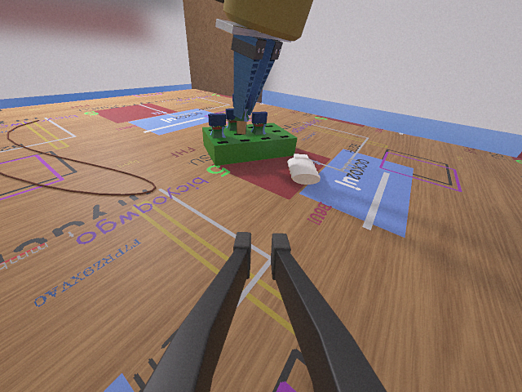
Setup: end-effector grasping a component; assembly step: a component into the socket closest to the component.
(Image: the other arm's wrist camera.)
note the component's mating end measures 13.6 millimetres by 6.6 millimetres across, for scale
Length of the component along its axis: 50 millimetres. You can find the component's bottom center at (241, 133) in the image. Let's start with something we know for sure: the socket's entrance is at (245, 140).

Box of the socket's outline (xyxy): [239, 138, 250, 141]
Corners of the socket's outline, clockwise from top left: (239, 139), (248, 138), (250, 140), (241, 141)
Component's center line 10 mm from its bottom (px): (241, 126)
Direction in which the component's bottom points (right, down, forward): [-0.05, 0.81, 0.58]
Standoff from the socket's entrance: 9.1 mm
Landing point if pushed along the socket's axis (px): (241, 139)
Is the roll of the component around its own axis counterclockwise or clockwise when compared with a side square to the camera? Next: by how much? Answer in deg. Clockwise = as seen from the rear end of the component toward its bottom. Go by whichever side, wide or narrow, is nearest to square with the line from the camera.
Unclear from this view: probably between 21° clockwise and 28° counterclockwise. A closer look or another angle would help.
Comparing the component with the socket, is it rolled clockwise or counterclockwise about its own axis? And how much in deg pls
Hard to tell from this view: probably between 67° clockwise and 18° clockwise. A closer look or another angle would help.
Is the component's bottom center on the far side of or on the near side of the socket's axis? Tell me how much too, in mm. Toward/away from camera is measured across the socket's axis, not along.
Can't tell exactly from this view: probably between 5.0 mm to the near side and 11.0 mm to the far side. I'd look again from closer, or from another side.
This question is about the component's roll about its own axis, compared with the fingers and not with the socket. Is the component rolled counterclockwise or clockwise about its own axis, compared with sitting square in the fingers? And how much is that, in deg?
Hard to tell from this view: somewhere between 11° clockwise and 37° counterclockwise. A closer look or another angle would help.
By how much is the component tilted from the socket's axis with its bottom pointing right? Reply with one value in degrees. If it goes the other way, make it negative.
1
